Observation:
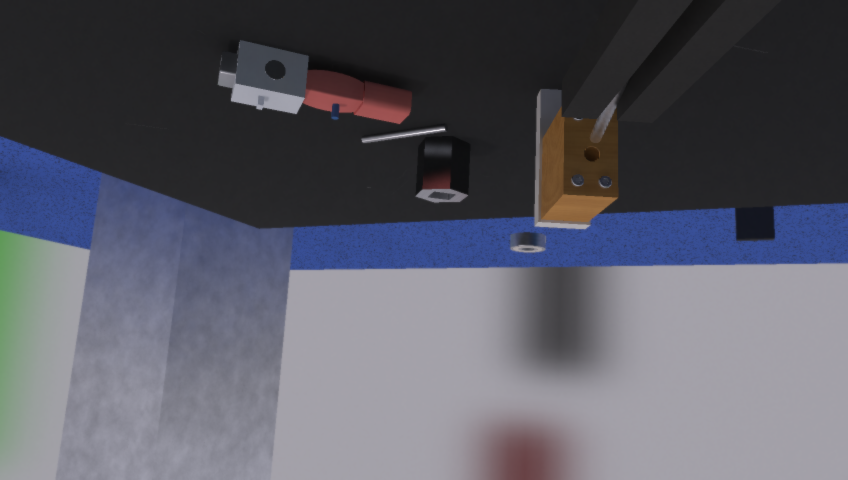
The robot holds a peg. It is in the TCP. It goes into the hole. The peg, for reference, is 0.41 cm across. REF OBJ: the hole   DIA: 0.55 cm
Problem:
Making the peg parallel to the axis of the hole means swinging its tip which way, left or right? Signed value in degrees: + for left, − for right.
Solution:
7
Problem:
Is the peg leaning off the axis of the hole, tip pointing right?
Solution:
yes
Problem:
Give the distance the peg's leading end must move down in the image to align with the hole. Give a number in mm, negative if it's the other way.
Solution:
2.0
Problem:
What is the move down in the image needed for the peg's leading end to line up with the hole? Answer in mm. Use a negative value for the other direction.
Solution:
2.0
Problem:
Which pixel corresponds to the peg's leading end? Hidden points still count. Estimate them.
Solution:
(595, 137)
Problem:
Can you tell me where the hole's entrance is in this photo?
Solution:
(592, 153)
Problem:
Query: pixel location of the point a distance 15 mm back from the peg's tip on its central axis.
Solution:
(603, 120)
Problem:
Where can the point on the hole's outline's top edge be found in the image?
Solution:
(591, 146)
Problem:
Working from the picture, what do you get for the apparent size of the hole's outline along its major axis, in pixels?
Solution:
15 px
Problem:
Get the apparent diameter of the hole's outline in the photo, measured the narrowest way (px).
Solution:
14 px
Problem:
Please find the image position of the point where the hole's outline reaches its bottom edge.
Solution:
(592, 160)
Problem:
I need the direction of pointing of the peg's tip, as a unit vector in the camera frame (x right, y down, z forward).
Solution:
[0.11, 0.19, 0.98]
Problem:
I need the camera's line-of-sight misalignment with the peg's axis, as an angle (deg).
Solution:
23 degrees
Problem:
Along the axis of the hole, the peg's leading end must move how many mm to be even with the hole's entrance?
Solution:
11.2 mm
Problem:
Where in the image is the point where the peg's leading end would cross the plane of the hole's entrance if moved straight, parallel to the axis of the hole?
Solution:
(586, 148)
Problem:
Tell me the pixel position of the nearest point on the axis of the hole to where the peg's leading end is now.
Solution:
(601, 143)
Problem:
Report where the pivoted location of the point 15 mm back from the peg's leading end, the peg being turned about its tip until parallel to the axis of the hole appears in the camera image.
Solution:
(608, 121)
